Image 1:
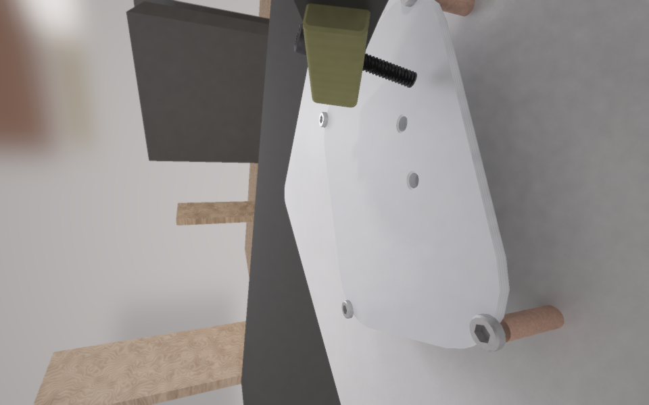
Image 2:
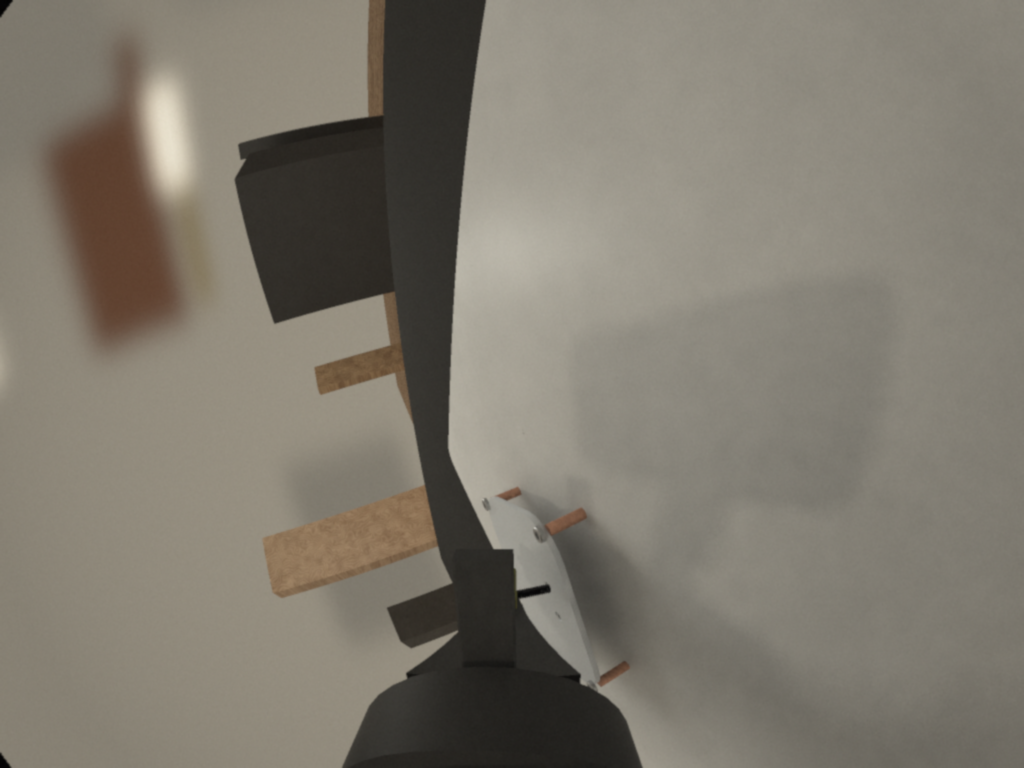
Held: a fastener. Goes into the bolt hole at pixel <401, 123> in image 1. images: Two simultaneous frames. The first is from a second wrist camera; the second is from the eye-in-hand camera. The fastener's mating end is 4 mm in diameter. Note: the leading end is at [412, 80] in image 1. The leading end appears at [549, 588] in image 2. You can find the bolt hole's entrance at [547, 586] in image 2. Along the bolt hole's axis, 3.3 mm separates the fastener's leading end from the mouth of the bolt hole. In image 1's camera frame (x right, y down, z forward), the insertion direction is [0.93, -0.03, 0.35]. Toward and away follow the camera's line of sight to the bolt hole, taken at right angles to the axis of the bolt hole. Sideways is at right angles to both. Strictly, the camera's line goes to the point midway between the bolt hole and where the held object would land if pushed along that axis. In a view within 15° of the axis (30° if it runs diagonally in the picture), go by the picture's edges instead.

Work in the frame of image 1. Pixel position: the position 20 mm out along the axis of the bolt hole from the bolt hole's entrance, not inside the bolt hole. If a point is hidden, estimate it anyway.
[337, 118]
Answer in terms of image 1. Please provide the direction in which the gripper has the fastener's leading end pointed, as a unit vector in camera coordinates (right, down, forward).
[0.94, 0.22, 0.25]
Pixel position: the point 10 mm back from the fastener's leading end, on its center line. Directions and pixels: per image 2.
[525, 593]
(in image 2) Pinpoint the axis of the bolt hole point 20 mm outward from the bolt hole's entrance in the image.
[505, 606]
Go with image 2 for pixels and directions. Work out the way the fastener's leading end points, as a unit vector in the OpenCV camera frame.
[0.94, -0.02, 0.34]
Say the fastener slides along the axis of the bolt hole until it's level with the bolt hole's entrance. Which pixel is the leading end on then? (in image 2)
[556, 584]
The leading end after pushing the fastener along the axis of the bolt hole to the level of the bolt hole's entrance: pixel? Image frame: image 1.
[423, 81]
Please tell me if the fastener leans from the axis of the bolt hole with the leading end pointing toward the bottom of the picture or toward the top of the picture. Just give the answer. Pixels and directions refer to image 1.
Down
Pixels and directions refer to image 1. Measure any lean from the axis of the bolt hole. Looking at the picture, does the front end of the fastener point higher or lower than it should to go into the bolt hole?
lower
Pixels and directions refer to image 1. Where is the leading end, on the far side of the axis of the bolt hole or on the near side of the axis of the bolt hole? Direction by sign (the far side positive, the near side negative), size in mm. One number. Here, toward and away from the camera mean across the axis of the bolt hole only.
-6
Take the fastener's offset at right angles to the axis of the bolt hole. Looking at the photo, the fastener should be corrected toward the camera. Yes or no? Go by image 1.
No
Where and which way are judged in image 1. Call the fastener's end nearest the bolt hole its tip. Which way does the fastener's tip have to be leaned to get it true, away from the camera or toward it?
Away
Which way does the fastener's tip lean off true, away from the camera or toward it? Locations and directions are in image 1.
Toward
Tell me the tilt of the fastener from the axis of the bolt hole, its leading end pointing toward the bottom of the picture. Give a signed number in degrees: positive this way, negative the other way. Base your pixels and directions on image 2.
14
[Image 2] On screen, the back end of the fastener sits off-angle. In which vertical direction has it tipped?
Up
